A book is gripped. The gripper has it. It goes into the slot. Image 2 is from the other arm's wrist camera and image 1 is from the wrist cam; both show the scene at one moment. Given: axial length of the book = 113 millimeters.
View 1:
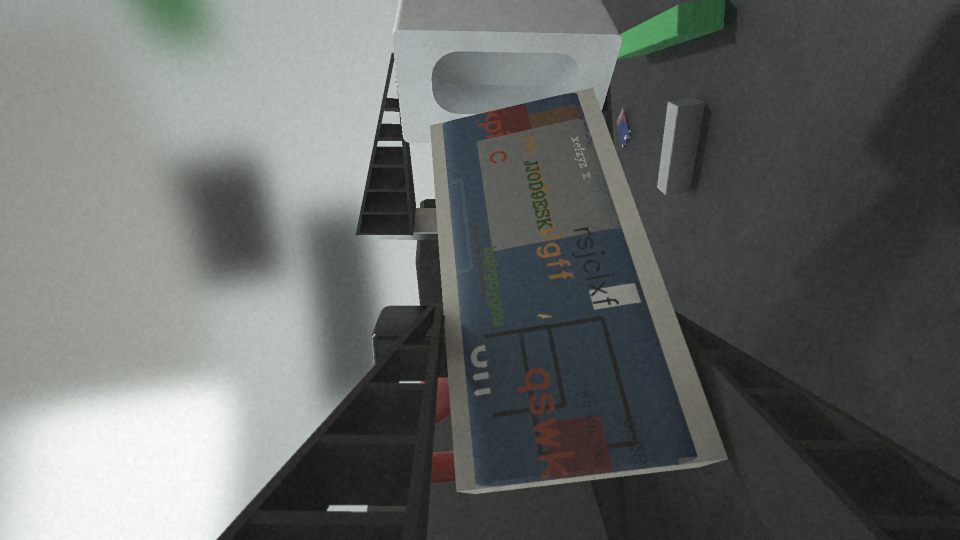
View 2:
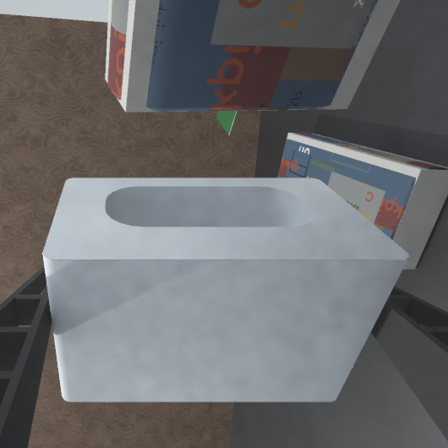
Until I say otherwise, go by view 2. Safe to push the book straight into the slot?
Not yet. Tilt the book's tail end 6° left and 7° away from the camera, pivoting on its tip. Roll it 14° clockwise, as seen from its tail end. Then push it straight in.

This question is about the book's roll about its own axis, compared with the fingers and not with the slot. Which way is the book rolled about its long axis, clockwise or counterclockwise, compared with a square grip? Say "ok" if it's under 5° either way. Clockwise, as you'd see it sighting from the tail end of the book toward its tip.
Counterclockwise
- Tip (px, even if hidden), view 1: (511, 131)
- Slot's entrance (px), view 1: (505, 85)
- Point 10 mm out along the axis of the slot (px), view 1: (507, 98)
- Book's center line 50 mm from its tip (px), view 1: (535, 247)
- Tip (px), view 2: (222, 93)
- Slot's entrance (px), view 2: (206, 204)
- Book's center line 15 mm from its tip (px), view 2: (239, 24)
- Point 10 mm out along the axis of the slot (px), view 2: (210, 172)
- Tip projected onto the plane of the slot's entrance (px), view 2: (206, 205)
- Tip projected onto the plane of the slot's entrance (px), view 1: (505, 86)
